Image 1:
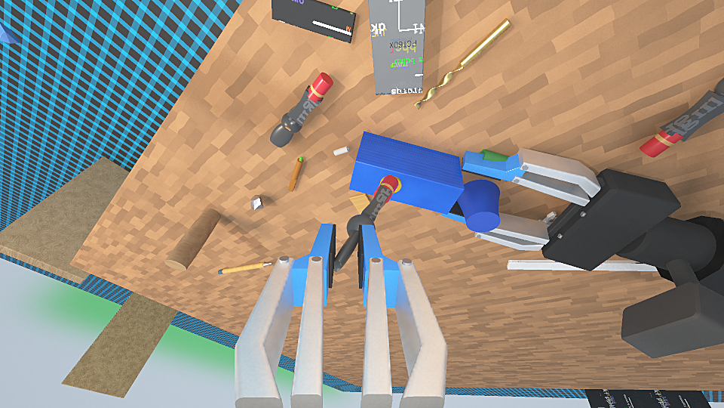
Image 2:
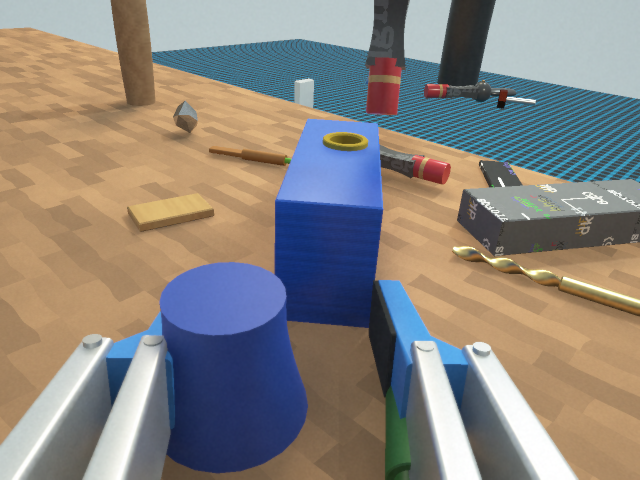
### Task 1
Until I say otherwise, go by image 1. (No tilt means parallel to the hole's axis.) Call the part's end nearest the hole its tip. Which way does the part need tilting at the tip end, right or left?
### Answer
Left

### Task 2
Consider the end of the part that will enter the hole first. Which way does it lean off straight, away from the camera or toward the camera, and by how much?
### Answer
Away from the camera, 3°

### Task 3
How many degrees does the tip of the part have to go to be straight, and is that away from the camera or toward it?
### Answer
3°, toward the camera

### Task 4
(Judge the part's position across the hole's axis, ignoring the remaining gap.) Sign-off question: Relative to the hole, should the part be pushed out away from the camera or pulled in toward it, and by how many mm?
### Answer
Out away from the camera, 14.7 mm

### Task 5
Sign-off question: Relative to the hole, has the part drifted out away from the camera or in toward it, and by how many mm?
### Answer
In toward the camera, 14.7 mm

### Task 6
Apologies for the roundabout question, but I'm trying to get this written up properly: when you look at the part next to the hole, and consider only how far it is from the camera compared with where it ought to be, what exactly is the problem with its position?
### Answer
It's too close to the camera
